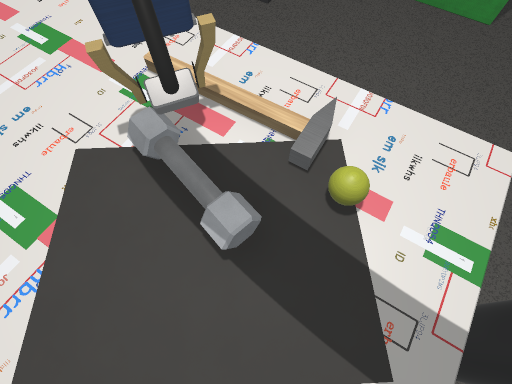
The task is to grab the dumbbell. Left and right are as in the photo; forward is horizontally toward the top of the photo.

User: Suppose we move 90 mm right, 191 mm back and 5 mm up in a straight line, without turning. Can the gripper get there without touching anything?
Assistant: No.
